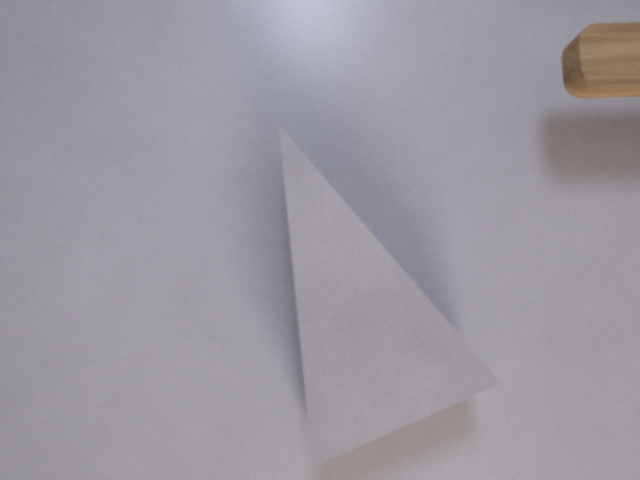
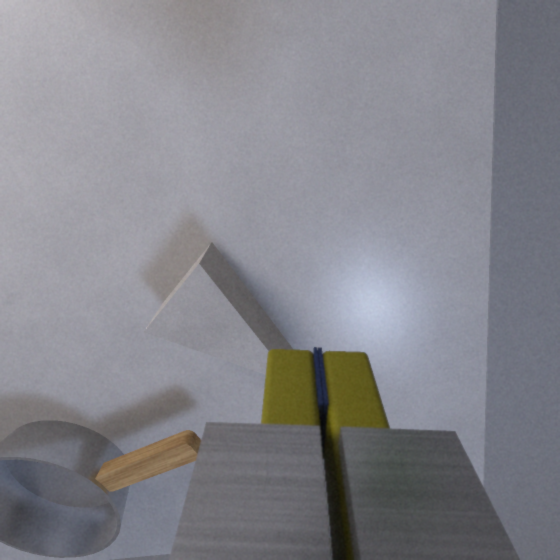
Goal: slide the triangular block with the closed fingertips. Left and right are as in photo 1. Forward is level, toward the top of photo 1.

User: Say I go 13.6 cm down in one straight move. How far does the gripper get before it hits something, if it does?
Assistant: All the way
